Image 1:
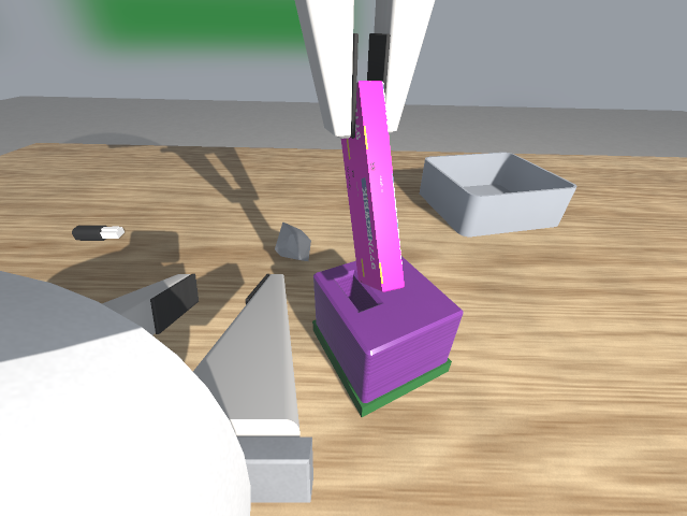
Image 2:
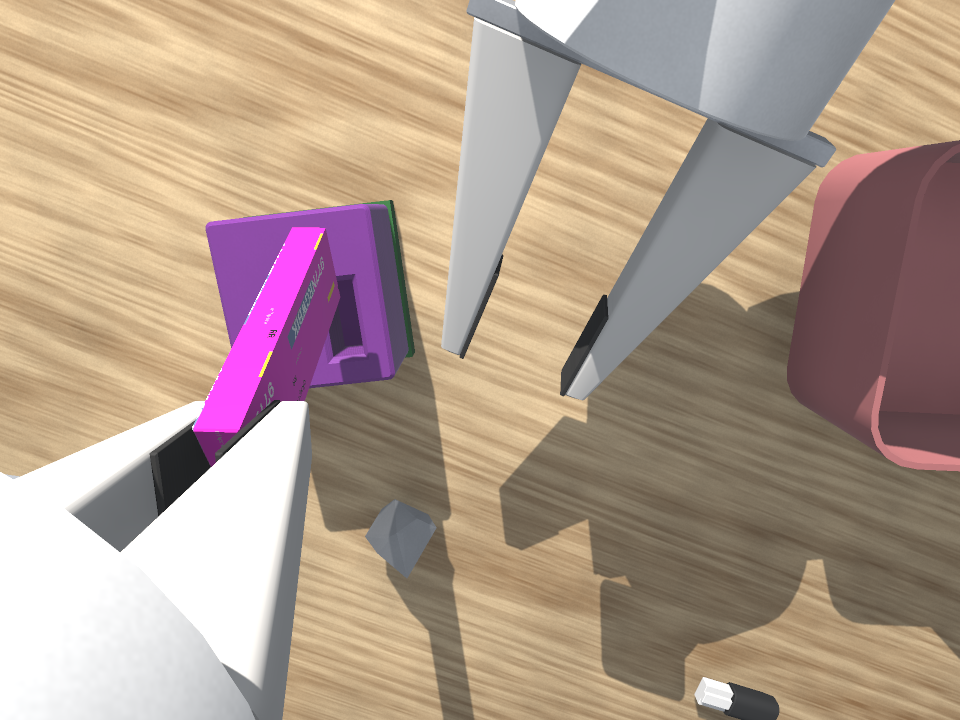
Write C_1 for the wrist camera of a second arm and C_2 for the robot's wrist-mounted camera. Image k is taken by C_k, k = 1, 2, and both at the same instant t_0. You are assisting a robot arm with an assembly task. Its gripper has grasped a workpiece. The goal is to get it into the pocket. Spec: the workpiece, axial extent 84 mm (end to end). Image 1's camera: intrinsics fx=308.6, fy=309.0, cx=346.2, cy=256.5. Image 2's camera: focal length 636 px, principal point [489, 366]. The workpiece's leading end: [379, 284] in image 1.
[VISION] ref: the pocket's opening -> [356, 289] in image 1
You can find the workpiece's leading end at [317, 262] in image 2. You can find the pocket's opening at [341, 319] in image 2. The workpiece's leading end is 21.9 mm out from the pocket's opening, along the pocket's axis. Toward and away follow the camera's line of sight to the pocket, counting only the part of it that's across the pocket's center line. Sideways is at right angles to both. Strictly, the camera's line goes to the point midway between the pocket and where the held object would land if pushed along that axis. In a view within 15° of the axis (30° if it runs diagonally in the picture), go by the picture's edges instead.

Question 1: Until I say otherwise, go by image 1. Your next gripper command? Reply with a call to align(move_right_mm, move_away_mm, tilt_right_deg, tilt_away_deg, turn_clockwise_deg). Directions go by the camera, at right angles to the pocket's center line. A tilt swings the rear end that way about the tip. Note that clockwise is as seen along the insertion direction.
align(-11.8, 19.5, 11, -27, -6)
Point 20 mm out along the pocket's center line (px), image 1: [357, 261]
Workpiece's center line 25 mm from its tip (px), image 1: [373, 231]
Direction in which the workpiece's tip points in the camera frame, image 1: [0.13, 0.98, 0.14]
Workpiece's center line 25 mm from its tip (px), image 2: [298, 310]
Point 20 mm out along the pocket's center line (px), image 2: [328, 329]
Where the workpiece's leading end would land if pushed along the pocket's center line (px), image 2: [333, 257]
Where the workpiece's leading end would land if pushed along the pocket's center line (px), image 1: [376, 317]
